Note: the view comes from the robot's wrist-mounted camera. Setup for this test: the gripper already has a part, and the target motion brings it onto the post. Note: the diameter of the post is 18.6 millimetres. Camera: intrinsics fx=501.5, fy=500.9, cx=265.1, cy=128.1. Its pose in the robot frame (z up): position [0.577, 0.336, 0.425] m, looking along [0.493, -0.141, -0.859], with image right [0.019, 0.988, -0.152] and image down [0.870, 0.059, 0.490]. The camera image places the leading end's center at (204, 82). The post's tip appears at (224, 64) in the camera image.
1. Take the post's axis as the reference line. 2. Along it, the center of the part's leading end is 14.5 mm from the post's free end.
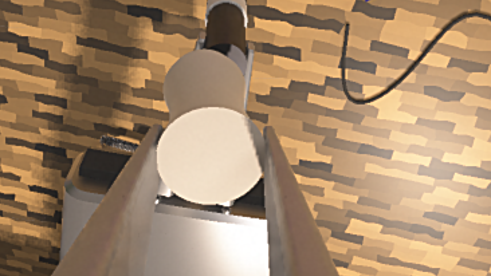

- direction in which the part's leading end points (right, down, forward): [-0.15, -0.42, 0.89]
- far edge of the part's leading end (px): (202, 114)
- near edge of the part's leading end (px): (206, 49)
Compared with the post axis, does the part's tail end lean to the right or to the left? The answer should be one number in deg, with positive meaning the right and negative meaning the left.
5
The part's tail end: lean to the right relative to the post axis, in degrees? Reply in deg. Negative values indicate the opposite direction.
5
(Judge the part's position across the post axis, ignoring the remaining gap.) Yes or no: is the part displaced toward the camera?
No
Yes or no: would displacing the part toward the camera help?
Yes
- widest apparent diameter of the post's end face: 46 px
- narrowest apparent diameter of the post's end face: 41 px
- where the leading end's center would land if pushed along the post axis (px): (206, 66)
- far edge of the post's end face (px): (222, 84)
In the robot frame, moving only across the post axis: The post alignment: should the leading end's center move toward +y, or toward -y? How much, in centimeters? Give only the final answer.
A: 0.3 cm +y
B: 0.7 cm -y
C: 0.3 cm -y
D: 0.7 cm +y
D
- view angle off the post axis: 25°
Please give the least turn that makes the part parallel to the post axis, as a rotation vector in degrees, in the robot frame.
[6, 6, -1]
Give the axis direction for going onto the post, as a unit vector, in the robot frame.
[-0.04, -0.20, -0.98]
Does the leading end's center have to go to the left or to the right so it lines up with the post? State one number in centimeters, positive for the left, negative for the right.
-0.7
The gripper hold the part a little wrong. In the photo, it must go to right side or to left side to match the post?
Right side
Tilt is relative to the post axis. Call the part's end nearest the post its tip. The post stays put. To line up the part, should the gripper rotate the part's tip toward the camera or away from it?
Rotate the tip 7° toward the camera.
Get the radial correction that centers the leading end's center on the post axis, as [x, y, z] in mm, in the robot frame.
[-0.7, 7.3, -1.5]
